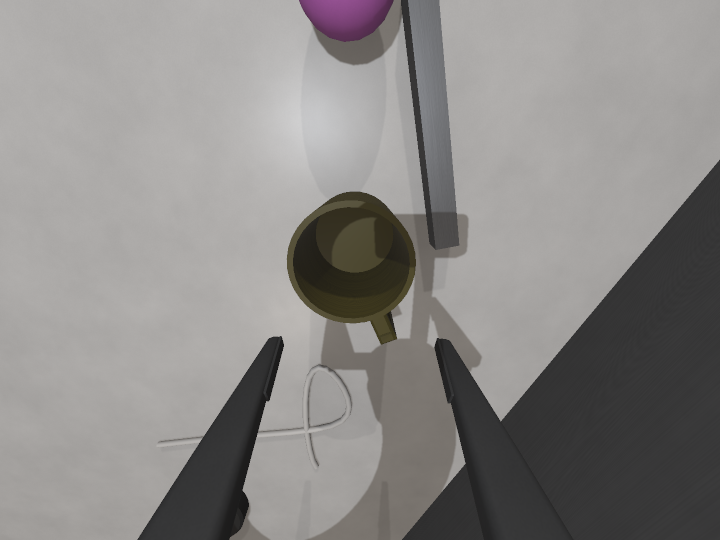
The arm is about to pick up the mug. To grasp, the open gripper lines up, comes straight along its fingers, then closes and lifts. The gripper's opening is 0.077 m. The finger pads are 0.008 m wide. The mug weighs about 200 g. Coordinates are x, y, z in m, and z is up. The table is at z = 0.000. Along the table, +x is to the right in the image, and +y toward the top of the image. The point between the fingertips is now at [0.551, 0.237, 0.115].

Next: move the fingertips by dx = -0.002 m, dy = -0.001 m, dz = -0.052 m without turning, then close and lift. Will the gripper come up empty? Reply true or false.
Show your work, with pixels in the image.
Open fingertips: [301, 297] and [413, 299]
Their height above the table: 0.063 m
Way in: clear.
The fingers overlap it by 0.024 m from their tips.
Width at the pads: 0.046 m
Once gripped, the pads press on it head-on.
Weight: about 200 g
Center of mass: [356, 253]
The pads can hold that.
Answer: false

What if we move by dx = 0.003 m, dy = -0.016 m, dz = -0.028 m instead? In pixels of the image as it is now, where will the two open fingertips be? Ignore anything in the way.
[302, 337] and [426, 339]

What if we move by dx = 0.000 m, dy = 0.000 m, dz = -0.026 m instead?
[294, 315] and [424, 317]

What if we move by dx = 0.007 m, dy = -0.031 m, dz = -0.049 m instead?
[315, 339] and [424, 340]

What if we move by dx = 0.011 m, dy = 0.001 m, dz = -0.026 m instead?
[312, 314] and [442, 316]

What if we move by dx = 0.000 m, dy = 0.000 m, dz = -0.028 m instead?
[295, 314] and [423, 315]

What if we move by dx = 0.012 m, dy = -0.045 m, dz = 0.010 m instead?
[309, 425] and [455, 426]

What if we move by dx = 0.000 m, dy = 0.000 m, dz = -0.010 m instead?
[288, 329] and [430, 331]
